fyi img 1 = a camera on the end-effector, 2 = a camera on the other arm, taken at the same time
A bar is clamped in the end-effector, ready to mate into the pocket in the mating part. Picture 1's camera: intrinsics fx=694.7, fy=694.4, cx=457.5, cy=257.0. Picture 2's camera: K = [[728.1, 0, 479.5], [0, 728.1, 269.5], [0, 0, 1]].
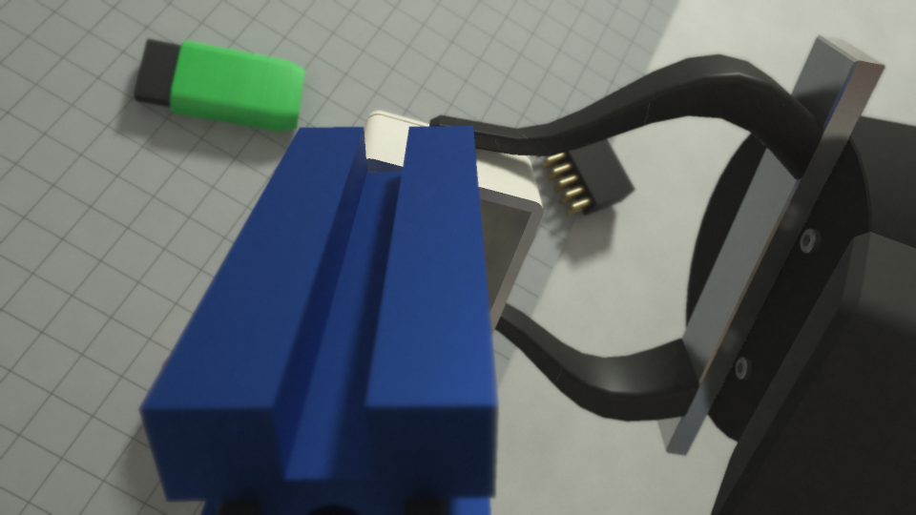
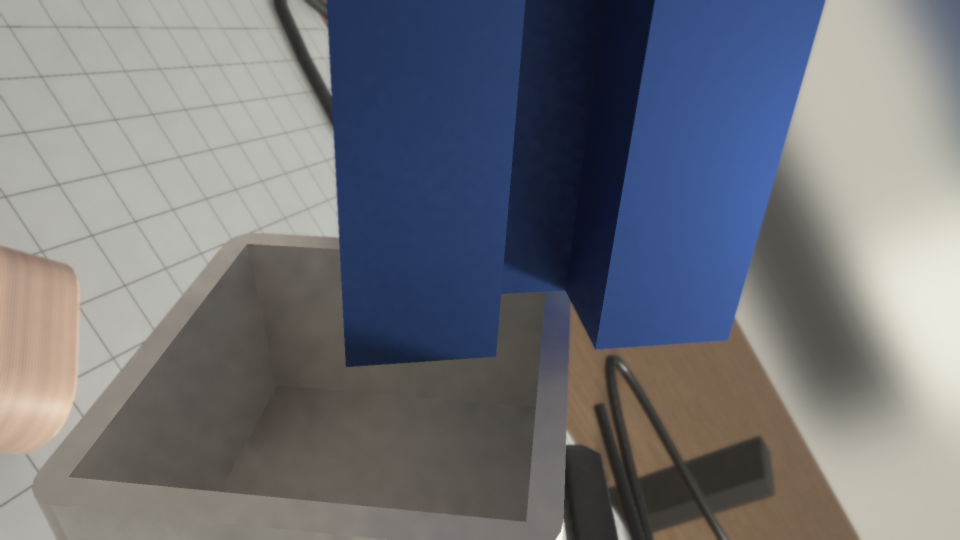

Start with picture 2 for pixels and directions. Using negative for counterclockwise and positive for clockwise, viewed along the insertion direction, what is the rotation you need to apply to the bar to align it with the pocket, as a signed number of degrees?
+17°

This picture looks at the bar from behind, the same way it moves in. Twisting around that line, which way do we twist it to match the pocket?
Clockwise.

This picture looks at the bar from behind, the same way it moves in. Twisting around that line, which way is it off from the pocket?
Counterclockwise.

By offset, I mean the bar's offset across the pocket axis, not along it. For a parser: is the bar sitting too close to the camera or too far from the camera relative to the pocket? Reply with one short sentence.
It is too far from the camera.

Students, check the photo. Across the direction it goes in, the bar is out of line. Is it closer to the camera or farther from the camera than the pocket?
Farther

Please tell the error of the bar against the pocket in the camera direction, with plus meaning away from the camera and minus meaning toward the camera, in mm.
+8 mm

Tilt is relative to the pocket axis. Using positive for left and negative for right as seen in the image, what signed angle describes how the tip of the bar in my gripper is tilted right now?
4°

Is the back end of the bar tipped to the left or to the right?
right

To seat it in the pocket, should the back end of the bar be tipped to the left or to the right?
left

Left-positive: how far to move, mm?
14 mm
